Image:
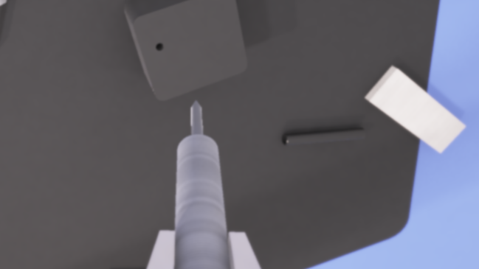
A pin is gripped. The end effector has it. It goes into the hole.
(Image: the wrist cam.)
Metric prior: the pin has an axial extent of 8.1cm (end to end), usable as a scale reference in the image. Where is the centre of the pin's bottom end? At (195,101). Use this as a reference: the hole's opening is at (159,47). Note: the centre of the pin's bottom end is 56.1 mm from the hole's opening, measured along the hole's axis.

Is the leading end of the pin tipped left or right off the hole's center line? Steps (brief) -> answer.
Leading end at (195,101)
50 mm back along its center line: (199,197)
If it were straight, that would be at (252,190)
The difference has a component of 51.2 px left
At about 3.62 px/mm, that's 51.2 / 3.62 = 14.1 mm
Its back end leans asin(14.1 / 50) = 16° that way, so its leading end points right
Answer: right

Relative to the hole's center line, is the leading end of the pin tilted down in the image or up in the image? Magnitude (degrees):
1° up

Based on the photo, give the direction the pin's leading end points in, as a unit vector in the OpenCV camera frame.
[0.02, -0.45, 0.89]

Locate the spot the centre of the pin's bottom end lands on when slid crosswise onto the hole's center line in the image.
(194,102)

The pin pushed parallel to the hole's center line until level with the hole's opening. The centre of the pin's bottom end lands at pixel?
(160,45)

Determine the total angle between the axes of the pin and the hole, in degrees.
16
